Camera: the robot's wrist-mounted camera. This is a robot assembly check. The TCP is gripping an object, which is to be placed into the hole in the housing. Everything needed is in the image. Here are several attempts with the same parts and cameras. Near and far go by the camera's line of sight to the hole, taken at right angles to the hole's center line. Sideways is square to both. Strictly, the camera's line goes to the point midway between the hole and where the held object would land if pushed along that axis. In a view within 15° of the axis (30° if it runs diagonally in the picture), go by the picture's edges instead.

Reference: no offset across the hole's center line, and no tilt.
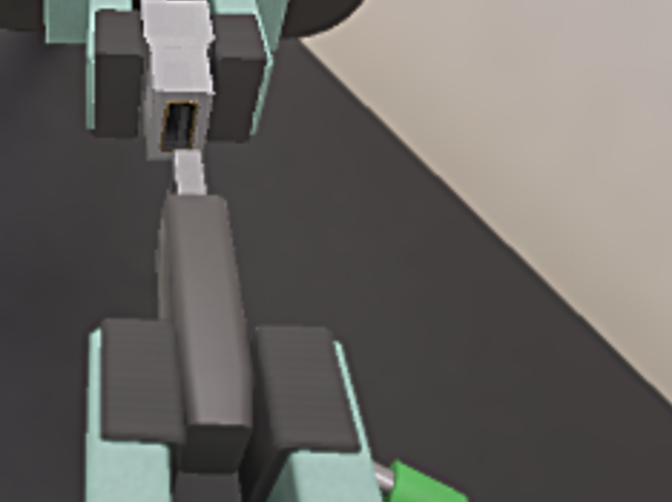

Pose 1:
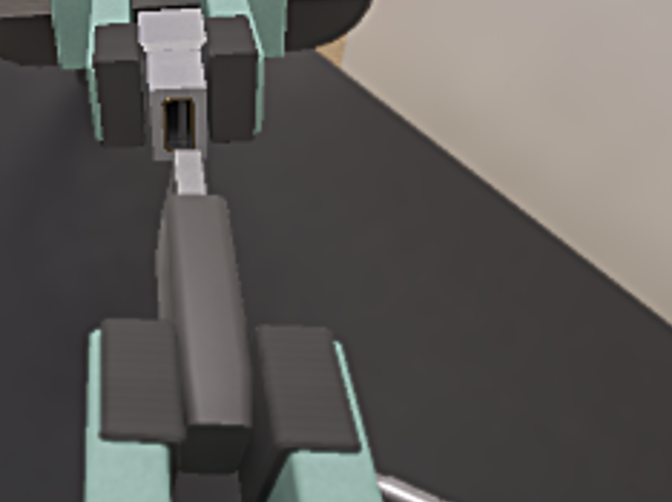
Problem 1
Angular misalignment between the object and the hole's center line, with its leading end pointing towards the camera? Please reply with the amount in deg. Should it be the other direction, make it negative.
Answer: 6

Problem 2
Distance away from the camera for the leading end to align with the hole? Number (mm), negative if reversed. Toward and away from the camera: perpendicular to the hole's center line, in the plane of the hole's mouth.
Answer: 2.0
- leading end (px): (183, 172)
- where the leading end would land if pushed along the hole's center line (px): (177, 117)

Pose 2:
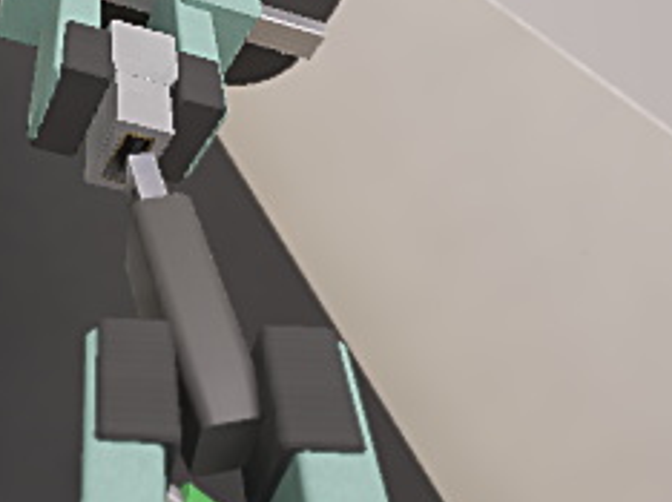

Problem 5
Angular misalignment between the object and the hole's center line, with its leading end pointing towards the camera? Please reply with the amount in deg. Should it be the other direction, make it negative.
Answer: 0

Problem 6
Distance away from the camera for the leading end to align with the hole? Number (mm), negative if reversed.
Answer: 2.6
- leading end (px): (138, 176)
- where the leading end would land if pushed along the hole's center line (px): (137, 149)

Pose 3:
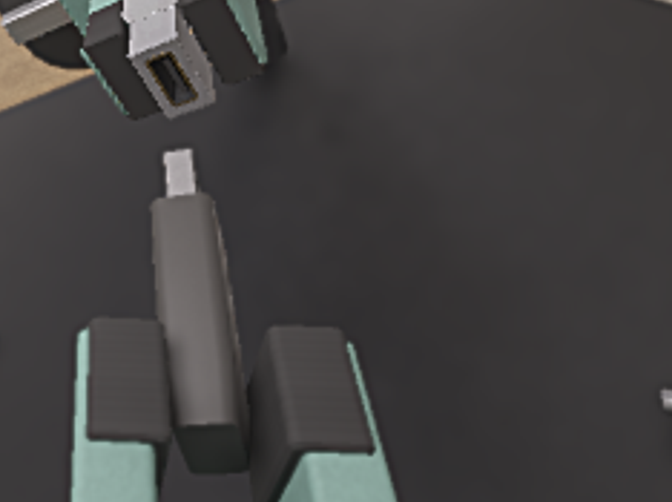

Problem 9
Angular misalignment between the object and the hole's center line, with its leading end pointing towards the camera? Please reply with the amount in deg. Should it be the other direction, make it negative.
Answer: 5

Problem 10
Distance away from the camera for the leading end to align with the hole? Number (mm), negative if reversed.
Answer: -1.0
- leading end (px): (183, 172)
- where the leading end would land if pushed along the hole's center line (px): (180, 83)

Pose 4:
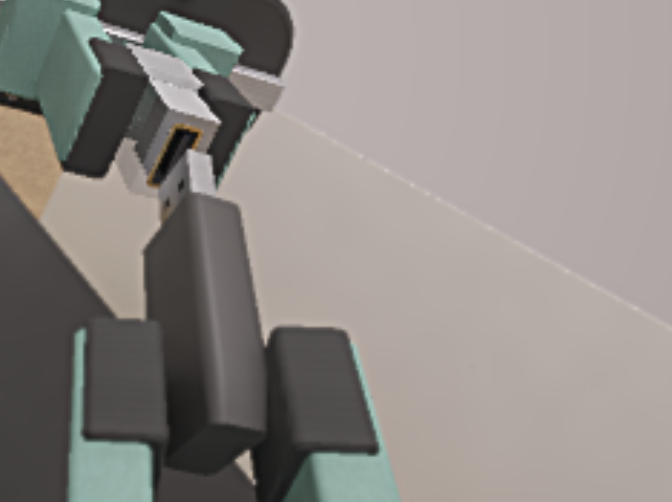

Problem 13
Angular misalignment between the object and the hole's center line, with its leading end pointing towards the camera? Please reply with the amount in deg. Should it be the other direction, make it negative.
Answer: 8

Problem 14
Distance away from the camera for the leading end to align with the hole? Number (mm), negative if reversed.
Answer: -0.1
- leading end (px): (183, 172)
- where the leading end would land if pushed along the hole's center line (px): (174, 158)

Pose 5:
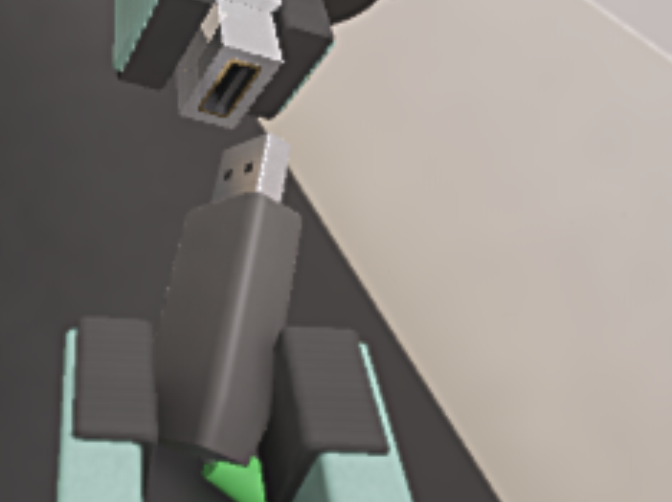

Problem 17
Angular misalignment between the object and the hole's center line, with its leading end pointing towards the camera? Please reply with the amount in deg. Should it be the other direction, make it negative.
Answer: 9

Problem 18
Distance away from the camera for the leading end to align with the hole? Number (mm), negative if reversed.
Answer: -3.0
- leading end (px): (255, 147)
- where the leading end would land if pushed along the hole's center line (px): (247, 98)

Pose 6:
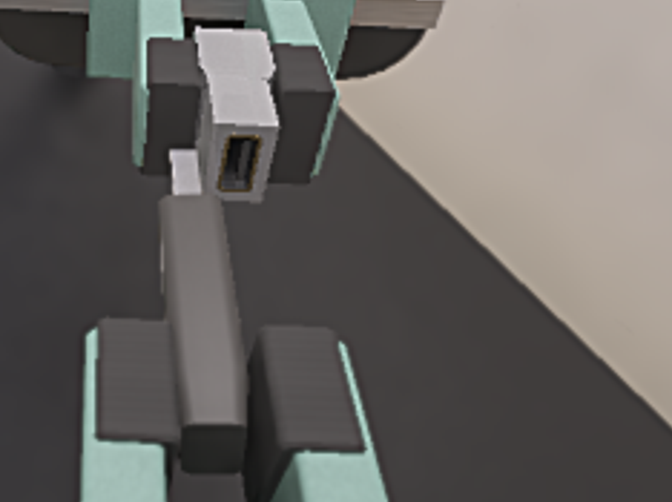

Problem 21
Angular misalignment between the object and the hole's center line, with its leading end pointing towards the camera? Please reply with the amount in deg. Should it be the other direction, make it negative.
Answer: 5

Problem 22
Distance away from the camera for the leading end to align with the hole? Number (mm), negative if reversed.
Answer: -0.2
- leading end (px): (183, 172)
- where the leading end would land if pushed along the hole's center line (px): (183, 170)

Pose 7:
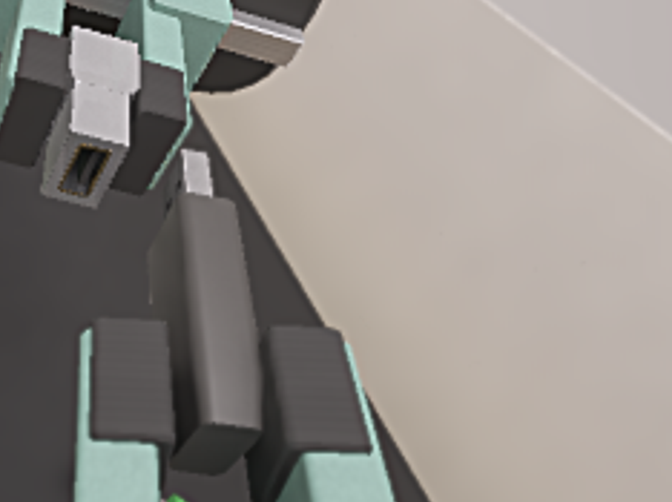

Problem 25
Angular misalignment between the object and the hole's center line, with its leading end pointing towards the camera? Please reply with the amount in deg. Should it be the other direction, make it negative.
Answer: 0

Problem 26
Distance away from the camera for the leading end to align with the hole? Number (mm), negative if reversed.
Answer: 0.1
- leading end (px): (183, 172)
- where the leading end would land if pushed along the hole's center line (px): (183, 170)
